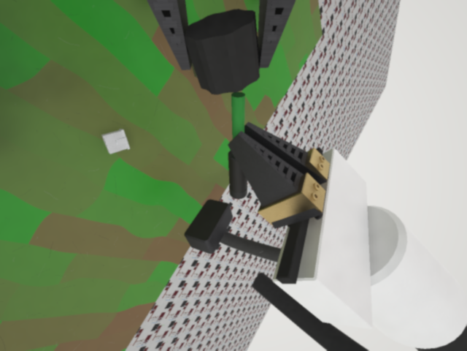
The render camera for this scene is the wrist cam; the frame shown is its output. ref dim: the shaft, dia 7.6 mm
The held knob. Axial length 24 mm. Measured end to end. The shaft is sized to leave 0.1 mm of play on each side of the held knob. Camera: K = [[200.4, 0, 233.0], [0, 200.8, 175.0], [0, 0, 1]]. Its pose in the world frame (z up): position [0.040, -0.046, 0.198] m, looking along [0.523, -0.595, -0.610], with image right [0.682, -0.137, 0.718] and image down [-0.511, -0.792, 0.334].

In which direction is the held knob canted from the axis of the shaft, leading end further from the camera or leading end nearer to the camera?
Further

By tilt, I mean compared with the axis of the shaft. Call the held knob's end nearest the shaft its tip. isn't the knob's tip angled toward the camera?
no

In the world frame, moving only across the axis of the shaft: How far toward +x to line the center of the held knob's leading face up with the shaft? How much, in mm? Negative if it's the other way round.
+1.6

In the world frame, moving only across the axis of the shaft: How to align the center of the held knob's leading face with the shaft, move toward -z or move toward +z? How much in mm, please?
+z, 4.1 mm

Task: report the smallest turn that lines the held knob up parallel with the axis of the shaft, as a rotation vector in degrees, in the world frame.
[1, 2, -13]

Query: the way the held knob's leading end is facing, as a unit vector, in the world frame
[0.24, -0.96, -0.14]

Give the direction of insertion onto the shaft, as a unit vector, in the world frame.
[0.00, -0.99, -0.16]

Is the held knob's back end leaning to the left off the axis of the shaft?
Yes

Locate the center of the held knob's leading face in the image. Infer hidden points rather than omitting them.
[230, 77]

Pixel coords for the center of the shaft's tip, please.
[238, 94]

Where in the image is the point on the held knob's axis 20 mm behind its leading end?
[220, 32]

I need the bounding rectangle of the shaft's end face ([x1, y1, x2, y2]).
[231, 91, 245, 97]

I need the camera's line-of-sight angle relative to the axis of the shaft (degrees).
69°

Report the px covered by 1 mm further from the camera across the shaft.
0.7

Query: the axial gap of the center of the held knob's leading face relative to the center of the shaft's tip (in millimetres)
8.5 mm

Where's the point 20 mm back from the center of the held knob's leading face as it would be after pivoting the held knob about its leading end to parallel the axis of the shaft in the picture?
[228, 29]

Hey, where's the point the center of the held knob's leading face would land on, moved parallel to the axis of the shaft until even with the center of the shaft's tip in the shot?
[230, 93]

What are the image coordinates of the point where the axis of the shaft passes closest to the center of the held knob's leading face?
[238, 78]

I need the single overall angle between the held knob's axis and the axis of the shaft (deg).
14°
